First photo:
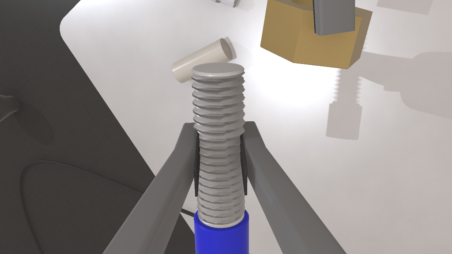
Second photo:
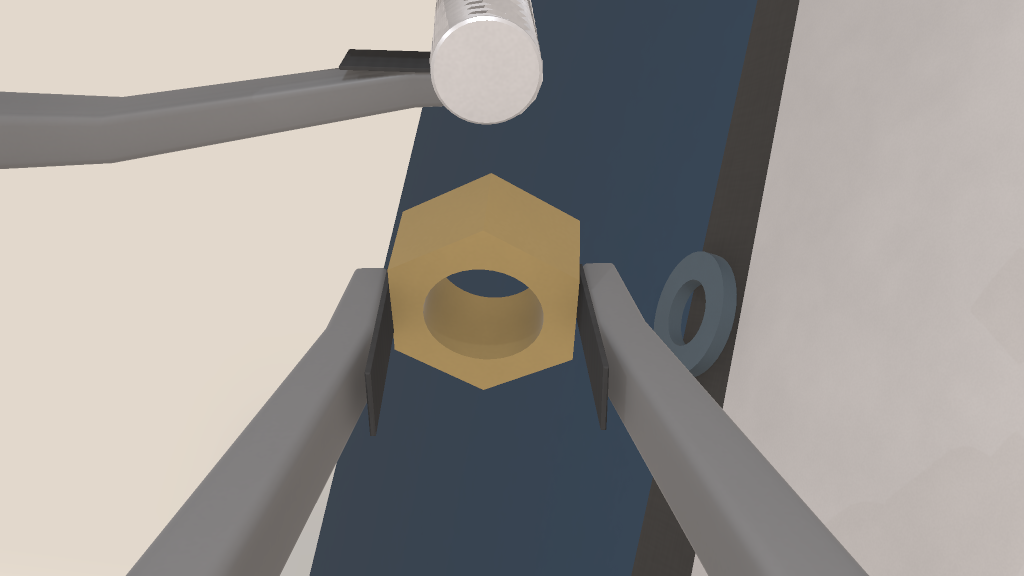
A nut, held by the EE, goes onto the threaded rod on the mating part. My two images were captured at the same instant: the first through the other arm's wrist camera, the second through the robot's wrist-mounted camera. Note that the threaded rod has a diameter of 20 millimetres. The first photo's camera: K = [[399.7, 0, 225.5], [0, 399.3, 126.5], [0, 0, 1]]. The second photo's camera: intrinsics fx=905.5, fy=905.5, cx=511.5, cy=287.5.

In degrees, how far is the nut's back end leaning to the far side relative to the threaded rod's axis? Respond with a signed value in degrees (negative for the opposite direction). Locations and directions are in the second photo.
8

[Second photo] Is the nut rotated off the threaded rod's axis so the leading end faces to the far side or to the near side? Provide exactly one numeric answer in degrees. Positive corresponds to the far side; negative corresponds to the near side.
-8

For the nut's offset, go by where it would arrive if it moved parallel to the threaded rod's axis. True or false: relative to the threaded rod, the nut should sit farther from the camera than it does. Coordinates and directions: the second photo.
False

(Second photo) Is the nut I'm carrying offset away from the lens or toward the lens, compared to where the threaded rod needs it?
It's offset away from the lens.

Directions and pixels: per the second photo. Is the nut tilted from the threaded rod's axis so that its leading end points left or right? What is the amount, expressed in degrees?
6° right

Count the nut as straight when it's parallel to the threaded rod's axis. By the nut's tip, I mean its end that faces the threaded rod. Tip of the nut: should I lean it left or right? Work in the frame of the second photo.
Left.
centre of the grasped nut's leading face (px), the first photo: (310,53)
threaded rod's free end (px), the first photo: (217,67)
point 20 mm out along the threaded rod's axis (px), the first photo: (216,10)
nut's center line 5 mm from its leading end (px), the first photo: (313,39)
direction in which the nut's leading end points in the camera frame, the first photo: [-0.12, 0.89, 0.43]
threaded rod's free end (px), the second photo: (486,73)
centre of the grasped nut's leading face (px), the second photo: (491,255)
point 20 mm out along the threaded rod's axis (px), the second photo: (488,117)
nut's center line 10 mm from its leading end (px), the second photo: (486,290)
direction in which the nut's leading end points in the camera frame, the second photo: [0.06, -0.65, 0.76]
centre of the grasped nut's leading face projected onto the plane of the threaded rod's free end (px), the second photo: (490,243)
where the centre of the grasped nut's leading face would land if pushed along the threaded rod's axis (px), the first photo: (309,64)
